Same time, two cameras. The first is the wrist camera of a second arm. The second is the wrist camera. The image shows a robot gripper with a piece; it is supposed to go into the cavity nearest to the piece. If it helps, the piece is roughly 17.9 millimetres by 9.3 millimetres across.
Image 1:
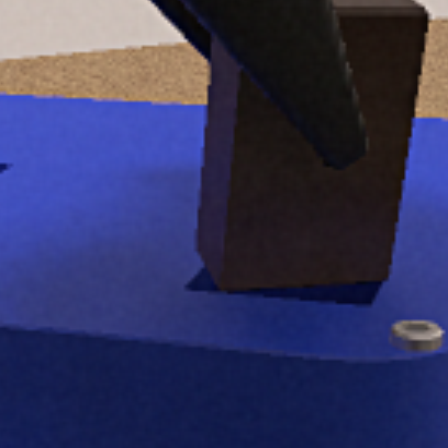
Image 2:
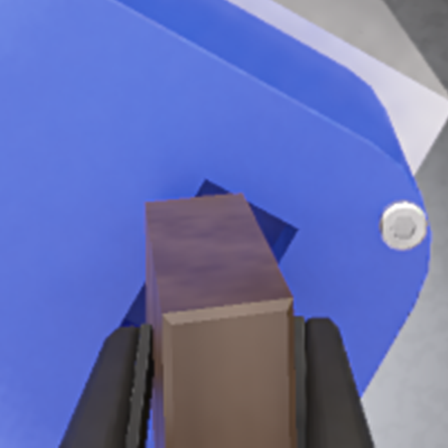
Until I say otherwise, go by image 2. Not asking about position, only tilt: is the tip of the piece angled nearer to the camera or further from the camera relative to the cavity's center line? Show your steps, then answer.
Tip at x=195, y=287
20 mm back along its center line: x=218, y=378
If it were straight, that would be at x=174, y=390
The difference has a component of 15.9 px nearer to the camera
At about 12.55 px/mm, that's 15.9 / 12.55 = 1.3 mm
Its back end leans asin(1.3 / 20) = 4° that way, so its tip points further from the camera
Final answer: Further
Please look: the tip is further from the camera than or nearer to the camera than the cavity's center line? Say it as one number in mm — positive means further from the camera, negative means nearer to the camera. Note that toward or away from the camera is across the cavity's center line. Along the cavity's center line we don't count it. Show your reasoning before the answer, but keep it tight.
Image 2: tip at x=195, y=287, cavity at x=203, y=288
Image 1: tip at x=290, y=269, cavity at x=286, y=281
Let g be the gap along the axis, d the offset away from image 2's camera, and s the offset to the right in image 2
s ≈ -0.8 mm
In image 2 it looks 0.0 mm out along the axis: 0.38 g + 0.92 d + 0.01 s = 0.0
In image 1 it looks 1.3 mm out along the axis: 0.95 g - 0.04 d - 0.31 s = 1.3
Solving: g = 1.1 mm, d = -0.4 mm
Final answer: -0.4
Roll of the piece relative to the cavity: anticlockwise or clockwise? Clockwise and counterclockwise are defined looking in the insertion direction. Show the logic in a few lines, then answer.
Across its tip, its midline runs from x=152, y=292 to x=237, y=282
Matched to the cavity, that would run from x=158, y=269 to x=231, y=304
So it's rolled about 31° anticlockwise
Final answer: Anticlockwise
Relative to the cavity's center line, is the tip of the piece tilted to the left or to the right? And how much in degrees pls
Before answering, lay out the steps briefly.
Tip at x=195, y=287
20 mm back along its center line: x=218, y=378
If it were straight, that would be at x=174, y=390
The difference has a component of 40.8 px to the right
At about 12.81 px/mm, that's 40.8 / 12.81 = 3.2 mm
Its back end leans asin(3.2 / 20) = 9° that way, so its tip points to the left
Final answer: Left, 9°
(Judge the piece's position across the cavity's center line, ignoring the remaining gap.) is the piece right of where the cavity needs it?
no
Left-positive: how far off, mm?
0.8 mm
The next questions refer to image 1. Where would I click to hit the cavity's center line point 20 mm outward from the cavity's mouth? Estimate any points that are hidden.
x=291, y=88
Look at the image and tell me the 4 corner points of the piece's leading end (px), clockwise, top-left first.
x=201, y=255, x=352, y=247, x=380, y=282, x=223, y=292
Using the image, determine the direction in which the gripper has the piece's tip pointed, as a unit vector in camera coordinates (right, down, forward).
[-0.08, 0.88, 0.47]
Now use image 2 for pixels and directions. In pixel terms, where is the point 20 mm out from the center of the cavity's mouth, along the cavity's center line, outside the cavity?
x=184, y=389
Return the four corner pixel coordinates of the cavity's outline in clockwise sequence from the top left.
x=205, y=178, x=299, y=229, x=201, y=397, x=105, y=348
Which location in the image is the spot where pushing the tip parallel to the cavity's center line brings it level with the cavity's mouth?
x=196, y=282
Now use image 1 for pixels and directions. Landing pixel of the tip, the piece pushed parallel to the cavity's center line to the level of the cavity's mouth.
x=290, y=279
